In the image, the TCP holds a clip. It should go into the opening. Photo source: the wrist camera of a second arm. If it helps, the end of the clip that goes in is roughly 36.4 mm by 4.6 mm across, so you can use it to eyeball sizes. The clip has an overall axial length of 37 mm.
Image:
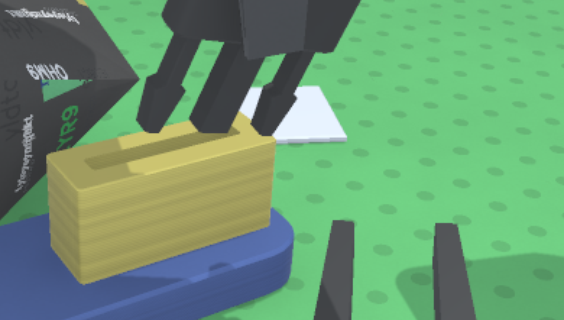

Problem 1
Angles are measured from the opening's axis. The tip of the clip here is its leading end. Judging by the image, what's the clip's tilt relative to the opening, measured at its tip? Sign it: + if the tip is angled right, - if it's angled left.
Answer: -21°
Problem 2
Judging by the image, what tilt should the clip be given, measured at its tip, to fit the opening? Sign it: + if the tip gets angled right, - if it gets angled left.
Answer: 21°
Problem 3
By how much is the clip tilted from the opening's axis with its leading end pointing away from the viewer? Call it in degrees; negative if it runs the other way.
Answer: +2
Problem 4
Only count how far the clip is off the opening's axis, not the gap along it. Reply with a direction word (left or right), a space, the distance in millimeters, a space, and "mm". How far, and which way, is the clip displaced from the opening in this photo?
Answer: right 8.8 mm
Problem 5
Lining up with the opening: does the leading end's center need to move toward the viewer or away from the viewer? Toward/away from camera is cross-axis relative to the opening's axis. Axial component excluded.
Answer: away
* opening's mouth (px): [165, 146]
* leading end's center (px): [207, 127]
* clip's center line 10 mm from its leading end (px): [226, 87]
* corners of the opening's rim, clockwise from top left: [82, 159], [229, 123], [241, 133], [93, 170]
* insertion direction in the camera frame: [-0.07, 0.87, 0.48]
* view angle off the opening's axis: 61°
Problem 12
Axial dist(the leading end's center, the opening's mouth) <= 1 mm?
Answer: no
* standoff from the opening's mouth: 13.1 mm
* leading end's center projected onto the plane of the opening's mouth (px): [205, 183]
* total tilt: 21°
